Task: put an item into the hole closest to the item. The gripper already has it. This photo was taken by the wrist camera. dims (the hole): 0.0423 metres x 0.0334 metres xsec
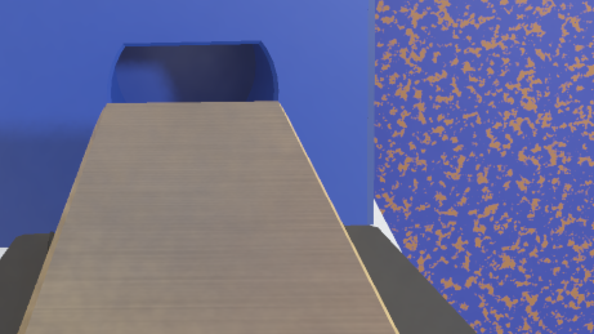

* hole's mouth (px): (192, 93)
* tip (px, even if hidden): (193, 158)
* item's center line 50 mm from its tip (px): (200, 279)
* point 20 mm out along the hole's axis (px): (198, 113)
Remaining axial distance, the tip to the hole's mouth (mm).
Unclear when looking along the axis: roughly 30 to 51 mm. A look from the side would help.
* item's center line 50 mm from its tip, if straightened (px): (215, 275)
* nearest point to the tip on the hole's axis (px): (206, 144)
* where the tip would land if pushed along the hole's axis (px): (182, 104)
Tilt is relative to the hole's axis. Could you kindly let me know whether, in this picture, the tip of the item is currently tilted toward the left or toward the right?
The tip is tilted toward the right.
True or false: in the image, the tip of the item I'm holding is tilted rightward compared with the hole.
True
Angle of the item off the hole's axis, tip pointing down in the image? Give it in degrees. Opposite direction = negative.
-1
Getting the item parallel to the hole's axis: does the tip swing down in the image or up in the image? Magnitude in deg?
down, 1°
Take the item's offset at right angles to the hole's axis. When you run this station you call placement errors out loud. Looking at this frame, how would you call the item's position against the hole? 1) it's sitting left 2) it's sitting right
1
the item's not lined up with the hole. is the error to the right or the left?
to the left
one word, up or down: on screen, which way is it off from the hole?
down
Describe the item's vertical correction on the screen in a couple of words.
Move it up
